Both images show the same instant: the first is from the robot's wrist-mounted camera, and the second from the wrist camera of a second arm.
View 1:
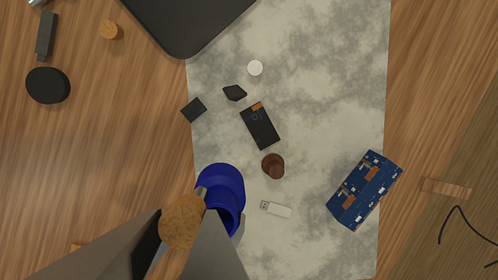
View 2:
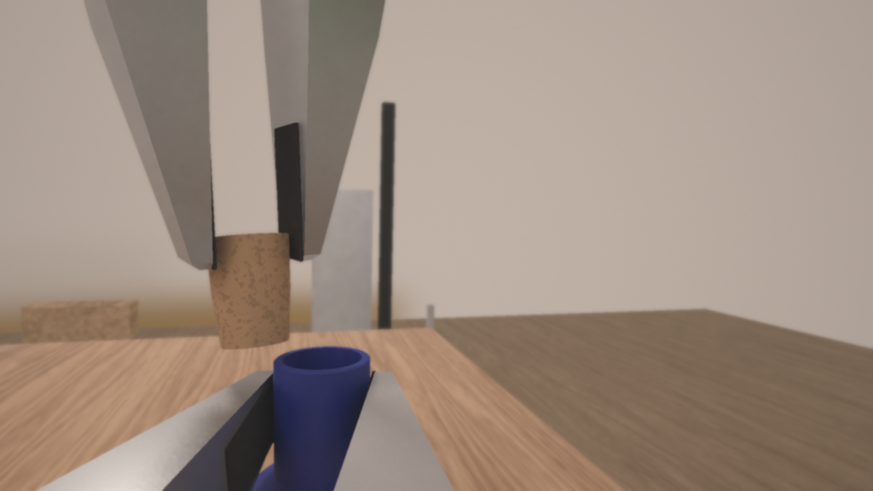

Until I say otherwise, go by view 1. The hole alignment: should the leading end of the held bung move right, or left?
right
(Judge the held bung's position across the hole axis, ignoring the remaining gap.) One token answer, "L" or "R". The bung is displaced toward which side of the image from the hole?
L
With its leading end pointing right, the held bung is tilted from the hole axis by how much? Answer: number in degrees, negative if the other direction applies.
3
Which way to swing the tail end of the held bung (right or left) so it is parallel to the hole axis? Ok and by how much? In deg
right, 3°
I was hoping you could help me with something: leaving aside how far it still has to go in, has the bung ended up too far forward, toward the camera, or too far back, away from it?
forward
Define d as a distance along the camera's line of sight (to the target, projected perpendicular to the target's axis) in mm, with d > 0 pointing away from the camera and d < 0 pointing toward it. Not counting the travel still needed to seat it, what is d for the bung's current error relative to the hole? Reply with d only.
-8.8
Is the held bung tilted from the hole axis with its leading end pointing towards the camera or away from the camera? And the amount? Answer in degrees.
away, 7°
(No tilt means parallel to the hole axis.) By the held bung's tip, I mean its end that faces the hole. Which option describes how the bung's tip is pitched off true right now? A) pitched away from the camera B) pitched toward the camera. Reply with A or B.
A
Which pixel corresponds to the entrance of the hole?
[216, 223]
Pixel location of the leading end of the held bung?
[190, 208]
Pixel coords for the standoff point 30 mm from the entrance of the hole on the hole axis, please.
[213, 251]
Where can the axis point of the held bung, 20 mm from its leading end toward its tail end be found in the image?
[184, 220]
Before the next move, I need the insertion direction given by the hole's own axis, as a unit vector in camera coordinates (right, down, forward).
[-0.06, -0.20, 0.98]
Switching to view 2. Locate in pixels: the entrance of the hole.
[322, 358]
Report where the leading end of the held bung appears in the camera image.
[255, 343]
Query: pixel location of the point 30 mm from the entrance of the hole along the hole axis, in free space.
[322, 252]
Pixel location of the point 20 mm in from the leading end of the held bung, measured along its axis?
[250, 272]
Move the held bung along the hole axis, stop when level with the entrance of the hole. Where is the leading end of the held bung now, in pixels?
[255, 356]
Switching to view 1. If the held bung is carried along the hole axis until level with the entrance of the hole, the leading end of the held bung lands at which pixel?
[191, 205]
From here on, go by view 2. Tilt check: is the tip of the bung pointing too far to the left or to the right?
right
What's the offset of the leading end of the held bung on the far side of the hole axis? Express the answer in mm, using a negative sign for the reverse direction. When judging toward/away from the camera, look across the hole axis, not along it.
6.1
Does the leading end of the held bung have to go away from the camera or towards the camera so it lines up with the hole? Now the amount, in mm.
towards, 6.1 mm
